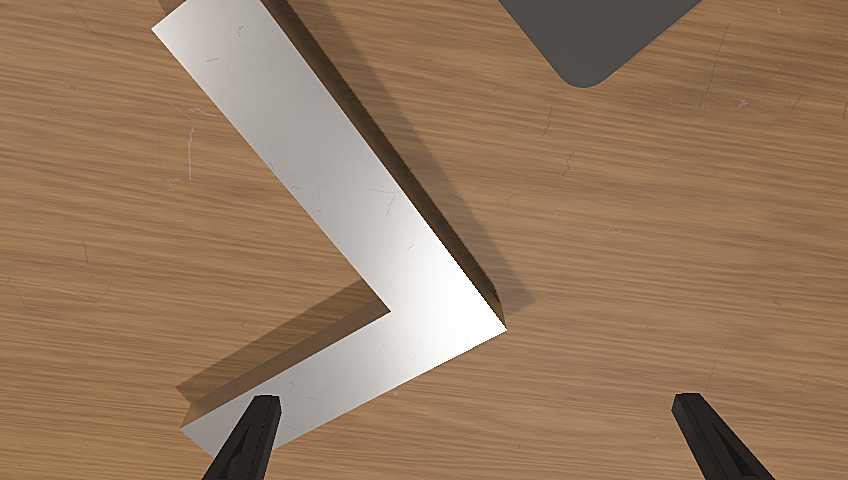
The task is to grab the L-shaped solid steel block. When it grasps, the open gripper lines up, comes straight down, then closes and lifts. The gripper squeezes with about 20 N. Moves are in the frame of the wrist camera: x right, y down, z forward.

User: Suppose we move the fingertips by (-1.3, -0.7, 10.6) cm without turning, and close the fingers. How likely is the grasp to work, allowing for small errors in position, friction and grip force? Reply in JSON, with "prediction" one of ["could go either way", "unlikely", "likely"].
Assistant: {"prediction": "could go either way"}
